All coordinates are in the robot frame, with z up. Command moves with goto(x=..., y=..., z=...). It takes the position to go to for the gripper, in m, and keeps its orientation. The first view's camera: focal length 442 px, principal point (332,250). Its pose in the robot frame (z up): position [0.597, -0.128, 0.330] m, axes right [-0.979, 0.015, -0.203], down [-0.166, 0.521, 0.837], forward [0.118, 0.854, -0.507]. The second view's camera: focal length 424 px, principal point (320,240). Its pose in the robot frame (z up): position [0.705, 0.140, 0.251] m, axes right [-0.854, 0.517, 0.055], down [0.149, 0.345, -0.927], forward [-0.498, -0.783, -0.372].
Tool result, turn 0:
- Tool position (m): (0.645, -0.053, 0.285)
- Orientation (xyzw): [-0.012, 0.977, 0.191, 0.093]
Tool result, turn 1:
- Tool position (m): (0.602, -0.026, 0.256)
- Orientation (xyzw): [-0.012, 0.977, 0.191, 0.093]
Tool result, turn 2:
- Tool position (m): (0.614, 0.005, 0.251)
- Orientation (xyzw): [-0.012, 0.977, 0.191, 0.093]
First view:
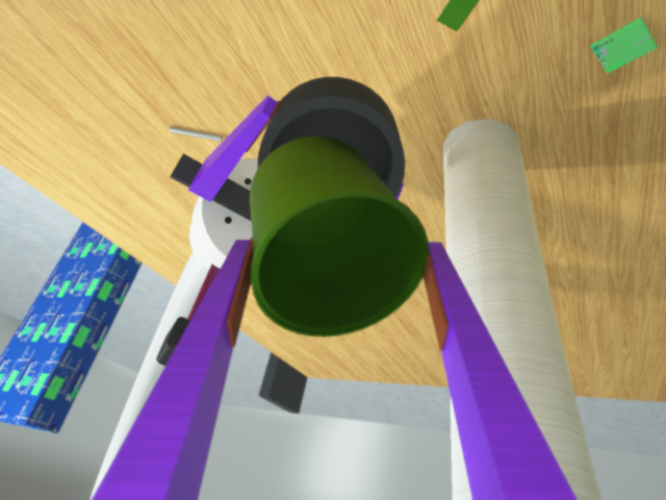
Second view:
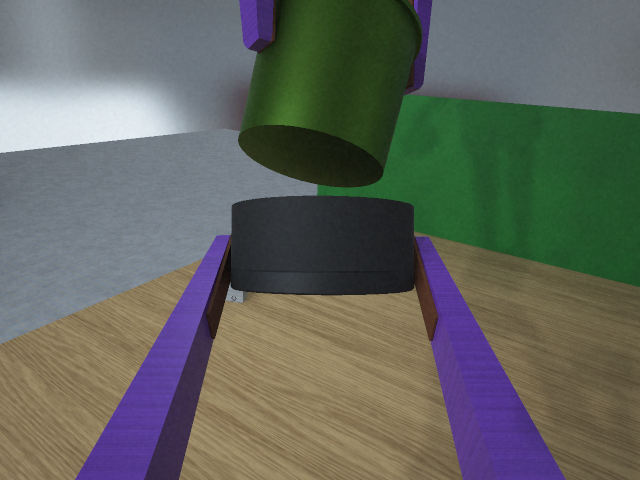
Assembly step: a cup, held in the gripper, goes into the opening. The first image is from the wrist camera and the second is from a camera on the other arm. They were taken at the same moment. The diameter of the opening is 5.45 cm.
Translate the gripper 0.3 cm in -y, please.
goto(x=0.614, y=0.002, z=0.251)
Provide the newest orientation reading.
[-0.012, 0.977, 0.191, 0.093]
